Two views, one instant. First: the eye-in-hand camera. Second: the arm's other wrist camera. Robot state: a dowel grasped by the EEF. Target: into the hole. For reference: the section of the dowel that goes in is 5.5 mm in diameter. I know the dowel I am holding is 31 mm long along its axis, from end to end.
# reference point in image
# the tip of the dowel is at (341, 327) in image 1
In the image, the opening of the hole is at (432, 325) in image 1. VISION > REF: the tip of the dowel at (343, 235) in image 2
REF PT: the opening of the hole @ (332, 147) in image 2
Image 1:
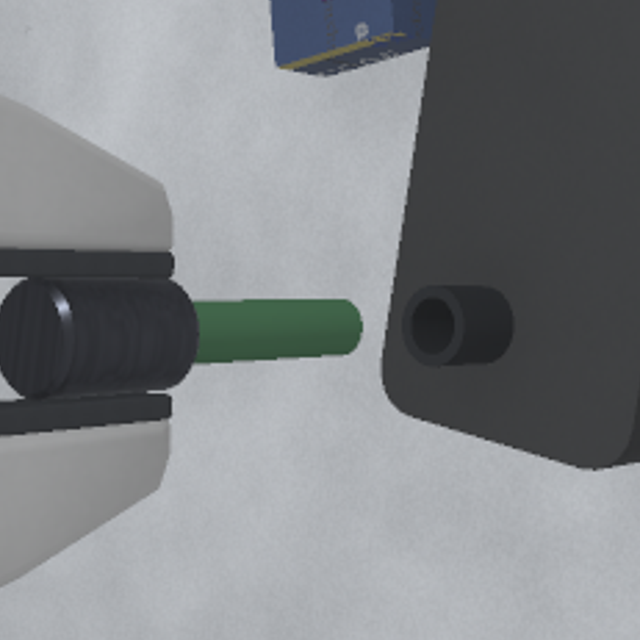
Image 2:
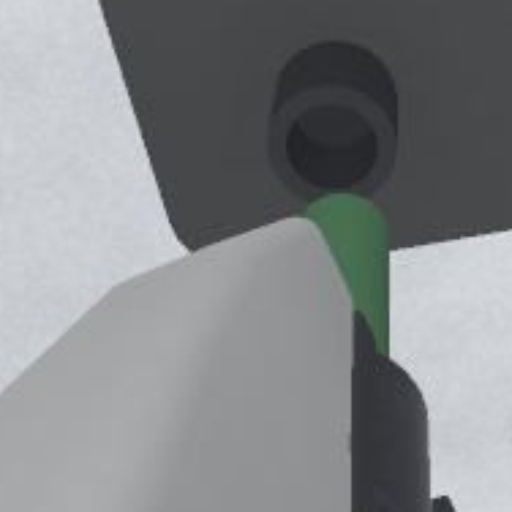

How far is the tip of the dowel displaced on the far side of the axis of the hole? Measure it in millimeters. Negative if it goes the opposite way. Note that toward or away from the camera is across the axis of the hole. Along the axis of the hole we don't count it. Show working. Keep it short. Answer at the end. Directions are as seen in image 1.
Image 1: tip at (341, 327), hole at (432, 325)
Image 2: tip at (343, 235), hole at (332, 147)
Let g be the gap along the axis, d the offset away from image 1's camera, and s the offset downward in image 1
s ≈ 0.0 mm
In image 1 it looks 8.4 mm out along the axis: 0.69 g + 0.73 d = 8.4
In image 2 it looks 1.1 mm across the axis (right is positive): -0.87 d + 0.49 s = 1.1
Solving: g = 13.5 mm, d = -1.3 mm
Final answer: -1.3
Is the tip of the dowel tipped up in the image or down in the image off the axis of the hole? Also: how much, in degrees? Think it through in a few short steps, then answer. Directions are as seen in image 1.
Tip at (341, 327)
30 mm back along its center line: (34, 338)
If it were straight, that would be at (34, 332)
The difference has a component of 6.0 px down in the image
At about 13.11 px/mm, that's 6.0 / 13.11 = 0.5 mm
Its rear end leans asin(0.5 / 30) = 1° that way, so its tip points up in the image
Final answer: up, 1°
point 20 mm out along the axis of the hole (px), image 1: (277, 328)
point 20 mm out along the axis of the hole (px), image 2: (318, 297)
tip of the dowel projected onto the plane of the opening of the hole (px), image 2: (349, 139)
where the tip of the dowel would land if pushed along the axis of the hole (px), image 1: (441, 325)
